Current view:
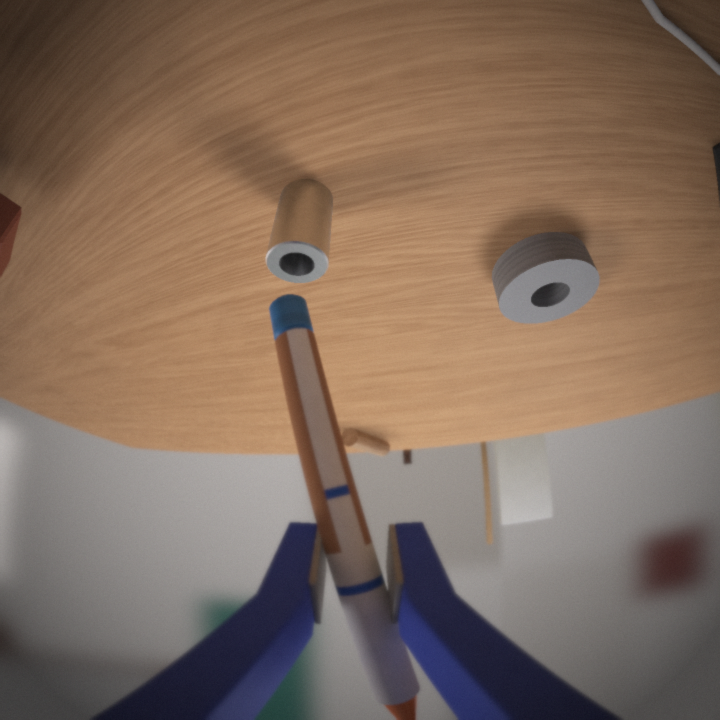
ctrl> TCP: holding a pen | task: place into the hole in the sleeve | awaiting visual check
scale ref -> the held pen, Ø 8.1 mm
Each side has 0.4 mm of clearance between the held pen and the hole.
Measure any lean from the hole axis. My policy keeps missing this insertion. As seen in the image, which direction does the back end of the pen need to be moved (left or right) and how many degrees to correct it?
Left, 15 degrees

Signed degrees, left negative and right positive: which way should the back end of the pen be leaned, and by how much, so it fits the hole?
-15°

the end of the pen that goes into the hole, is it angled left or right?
left

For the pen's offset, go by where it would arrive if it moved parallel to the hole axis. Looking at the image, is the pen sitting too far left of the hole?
Yes

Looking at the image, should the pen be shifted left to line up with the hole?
No

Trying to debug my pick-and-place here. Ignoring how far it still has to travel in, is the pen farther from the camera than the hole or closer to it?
Closer
